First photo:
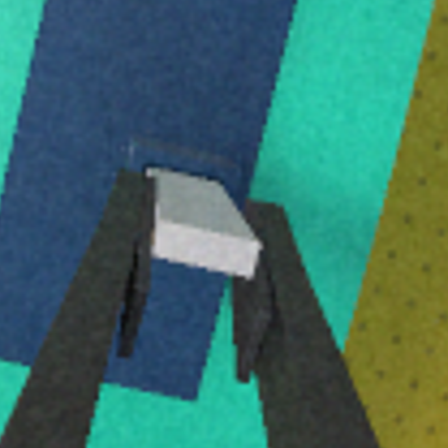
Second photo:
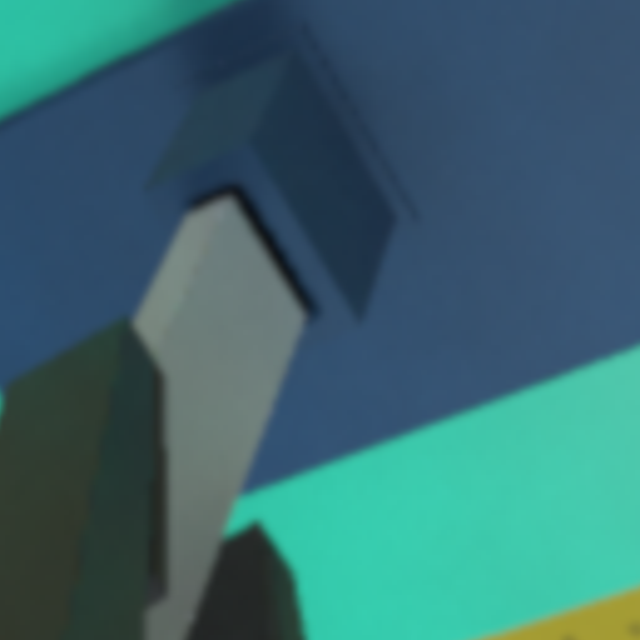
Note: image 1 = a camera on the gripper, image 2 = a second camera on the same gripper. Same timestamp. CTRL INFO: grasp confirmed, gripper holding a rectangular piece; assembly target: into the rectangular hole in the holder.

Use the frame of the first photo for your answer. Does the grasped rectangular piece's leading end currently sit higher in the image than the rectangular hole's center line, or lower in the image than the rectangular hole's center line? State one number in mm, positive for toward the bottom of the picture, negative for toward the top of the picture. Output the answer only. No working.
-0.3

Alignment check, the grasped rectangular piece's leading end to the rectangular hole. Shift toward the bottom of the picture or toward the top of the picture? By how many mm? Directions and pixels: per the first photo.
down, 0.3 mm
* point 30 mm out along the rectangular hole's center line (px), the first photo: [190, 208]
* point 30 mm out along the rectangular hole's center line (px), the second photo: [188, 401]
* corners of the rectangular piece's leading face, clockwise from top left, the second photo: [185, 216], [230, 196], [306, 318], [261, 337]
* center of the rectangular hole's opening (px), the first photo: [181, 188]
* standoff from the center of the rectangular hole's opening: 1.6 mm
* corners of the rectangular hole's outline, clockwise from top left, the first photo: [147, 165], [221, 182], [214, 210], [140, 193]
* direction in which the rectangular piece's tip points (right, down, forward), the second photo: [0.25, -0.55, 0.80]
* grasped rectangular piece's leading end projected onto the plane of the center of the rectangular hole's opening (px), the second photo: [249, 261]
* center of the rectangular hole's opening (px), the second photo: [251, 260]
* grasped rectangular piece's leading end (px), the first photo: [181, 187]
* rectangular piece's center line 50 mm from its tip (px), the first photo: [197, 225]
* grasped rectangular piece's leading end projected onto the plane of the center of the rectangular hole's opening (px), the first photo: [181, 186]
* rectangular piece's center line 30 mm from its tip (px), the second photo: [183, 412]
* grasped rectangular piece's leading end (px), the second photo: [246, 268]

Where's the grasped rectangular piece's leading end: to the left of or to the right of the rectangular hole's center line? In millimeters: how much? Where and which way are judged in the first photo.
right, 0.1 mm

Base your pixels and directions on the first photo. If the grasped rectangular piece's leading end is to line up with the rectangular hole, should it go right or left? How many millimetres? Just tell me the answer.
left, 0.1 mm

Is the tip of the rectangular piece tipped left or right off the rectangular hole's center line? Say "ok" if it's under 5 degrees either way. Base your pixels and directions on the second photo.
ok
